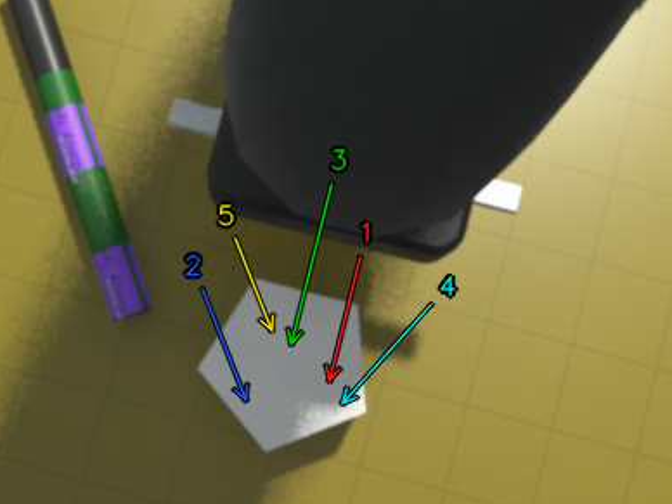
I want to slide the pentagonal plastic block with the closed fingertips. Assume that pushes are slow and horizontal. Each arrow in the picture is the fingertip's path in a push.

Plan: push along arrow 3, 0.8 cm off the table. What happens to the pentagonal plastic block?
It slides along with almost no turn.
